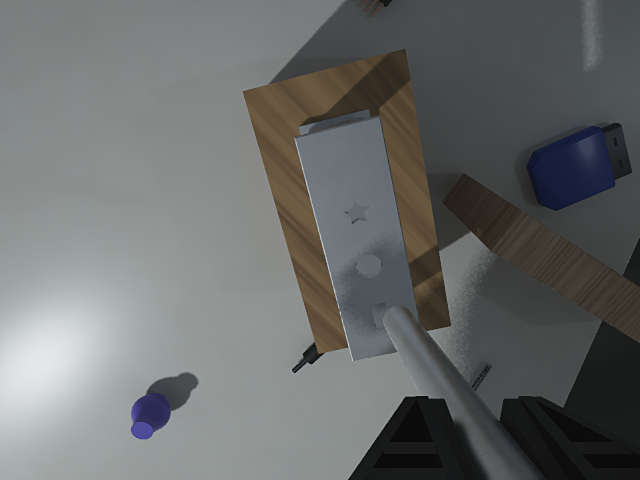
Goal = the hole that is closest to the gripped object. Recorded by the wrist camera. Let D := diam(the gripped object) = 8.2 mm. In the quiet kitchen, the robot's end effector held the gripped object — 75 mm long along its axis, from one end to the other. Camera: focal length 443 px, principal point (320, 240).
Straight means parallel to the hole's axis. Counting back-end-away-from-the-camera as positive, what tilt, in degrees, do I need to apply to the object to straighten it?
13 degrees
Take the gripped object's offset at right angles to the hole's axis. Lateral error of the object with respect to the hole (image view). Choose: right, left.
Right
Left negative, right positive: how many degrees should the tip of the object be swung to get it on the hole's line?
5°
